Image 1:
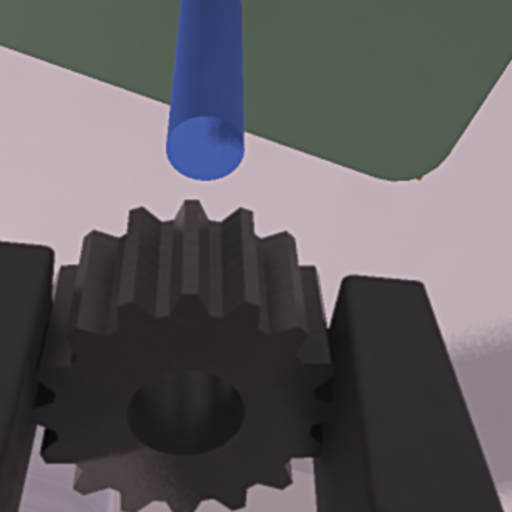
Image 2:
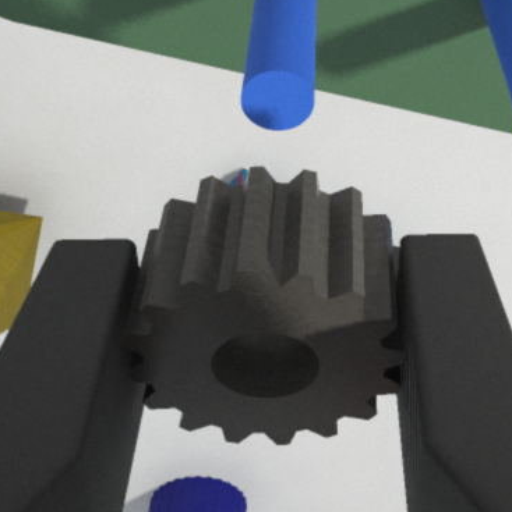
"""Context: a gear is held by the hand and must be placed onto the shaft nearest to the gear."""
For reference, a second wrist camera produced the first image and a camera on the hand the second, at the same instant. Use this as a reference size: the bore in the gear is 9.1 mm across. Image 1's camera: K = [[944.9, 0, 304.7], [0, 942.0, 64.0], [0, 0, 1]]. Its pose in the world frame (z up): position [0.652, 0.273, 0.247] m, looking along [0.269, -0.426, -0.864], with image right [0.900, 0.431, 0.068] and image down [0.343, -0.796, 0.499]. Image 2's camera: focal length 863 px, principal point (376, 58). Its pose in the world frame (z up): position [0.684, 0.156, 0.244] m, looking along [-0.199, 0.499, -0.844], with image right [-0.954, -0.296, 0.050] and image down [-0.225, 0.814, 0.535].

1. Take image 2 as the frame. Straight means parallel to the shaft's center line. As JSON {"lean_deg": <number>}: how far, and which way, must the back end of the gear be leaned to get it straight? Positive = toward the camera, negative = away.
{"lean_deg": 3.1}
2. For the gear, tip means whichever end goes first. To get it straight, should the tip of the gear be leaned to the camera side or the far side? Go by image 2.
Lean it 3.1° to the far side.
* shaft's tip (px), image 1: (205, 149)
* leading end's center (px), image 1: (188, 311)
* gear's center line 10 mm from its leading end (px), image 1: (186, 397)
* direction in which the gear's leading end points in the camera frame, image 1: [-0.09, -0.45, 0.89]
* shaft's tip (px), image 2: (277, 101)
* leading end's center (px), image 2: (274, 259)
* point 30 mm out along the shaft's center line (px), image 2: (262, 291)
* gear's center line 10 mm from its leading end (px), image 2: (267, 348)
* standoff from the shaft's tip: 26 mm
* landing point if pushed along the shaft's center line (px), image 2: (285, 103)
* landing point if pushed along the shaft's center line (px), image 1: (197, 145)
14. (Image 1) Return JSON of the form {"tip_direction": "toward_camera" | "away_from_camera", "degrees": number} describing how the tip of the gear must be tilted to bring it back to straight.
{"tip_direction": "toward_camera", "degrees": 3.0}
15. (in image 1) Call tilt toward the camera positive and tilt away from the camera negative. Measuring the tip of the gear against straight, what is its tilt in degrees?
-3.0°
